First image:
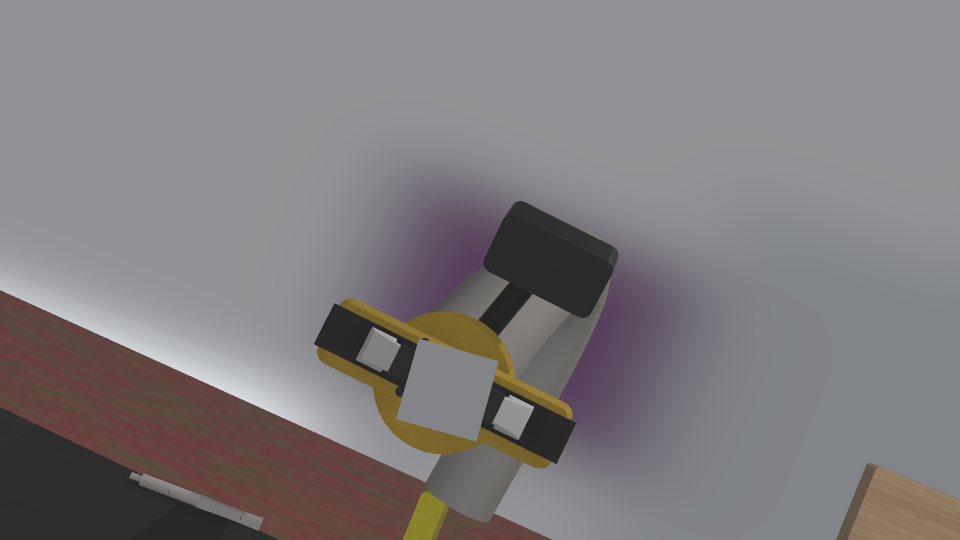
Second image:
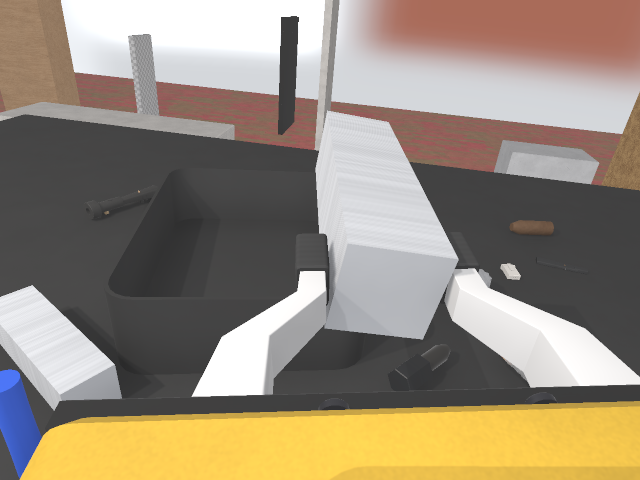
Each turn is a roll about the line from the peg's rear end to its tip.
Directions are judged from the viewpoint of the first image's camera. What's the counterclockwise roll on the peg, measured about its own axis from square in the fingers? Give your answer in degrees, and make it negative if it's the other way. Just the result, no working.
11
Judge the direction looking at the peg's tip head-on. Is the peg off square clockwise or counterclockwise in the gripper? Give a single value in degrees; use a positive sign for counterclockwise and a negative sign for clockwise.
11
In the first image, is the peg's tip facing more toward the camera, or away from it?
toward
